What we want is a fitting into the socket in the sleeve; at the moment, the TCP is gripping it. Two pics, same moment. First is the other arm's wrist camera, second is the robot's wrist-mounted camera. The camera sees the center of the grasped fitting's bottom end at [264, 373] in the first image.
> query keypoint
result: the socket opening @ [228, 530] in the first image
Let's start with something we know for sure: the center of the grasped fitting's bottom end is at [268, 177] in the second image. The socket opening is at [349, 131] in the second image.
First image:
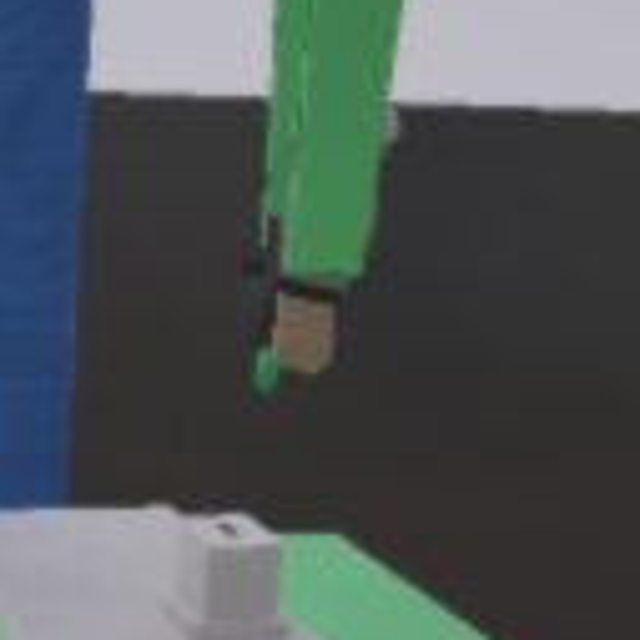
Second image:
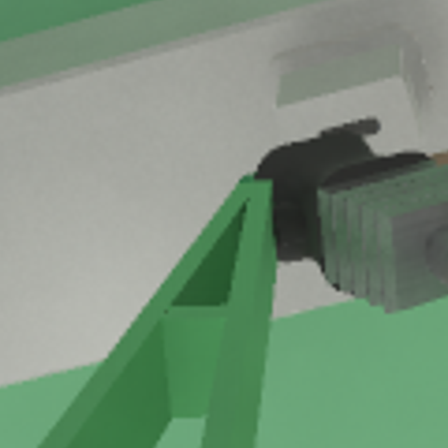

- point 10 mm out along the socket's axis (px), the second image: [348, 167]
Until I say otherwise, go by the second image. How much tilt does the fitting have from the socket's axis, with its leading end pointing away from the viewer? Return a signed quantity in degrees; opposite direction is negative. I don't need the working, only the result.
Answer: 16
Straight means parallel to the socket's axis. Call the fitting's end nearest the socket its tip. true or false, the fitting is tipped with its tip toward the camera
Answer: false
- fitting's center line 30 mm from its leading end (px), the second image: [432, 240]
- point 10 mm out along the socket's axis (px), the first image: [233, 460]
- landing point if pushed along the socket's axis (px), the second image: [279, 102]
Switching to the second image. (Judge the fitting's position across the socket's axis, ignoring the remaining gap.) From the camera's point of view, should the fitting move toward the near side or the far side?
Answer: Toward the far side.
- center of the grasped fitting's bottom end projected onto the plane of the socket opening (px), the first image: [252, 516]
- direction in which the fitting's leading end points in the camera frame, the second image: [-0.55, -0.15, 0.82]
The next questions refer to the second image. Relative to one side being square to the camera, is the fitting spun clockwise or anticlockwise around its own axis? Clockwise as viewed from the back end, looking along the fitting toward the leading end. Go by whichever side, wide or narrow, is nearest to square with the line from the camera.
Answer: anticlockwise
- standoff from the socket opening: 21.0 mm
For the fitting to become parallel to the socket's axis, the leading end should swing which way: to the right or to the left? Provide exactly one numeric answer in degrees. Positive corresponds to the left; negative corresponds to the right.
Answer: -31
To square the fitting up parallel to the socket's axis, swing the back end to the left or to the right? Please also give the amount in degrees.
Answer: left, 31 degrees
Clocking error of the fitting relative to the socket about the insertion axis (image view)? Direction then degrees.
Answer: CW 14 deg
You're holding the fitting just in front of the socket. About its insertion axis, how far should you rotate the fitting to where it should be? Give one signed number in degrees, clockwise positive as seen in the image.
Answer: -14°
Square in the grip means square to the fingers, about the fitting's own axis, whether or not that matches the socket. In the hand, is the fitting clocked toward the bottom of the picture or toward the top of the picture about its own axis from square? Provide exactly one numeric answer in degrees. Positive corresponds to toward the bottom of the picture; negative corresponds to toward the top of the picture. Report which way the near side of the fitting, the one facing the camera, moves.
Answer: 4
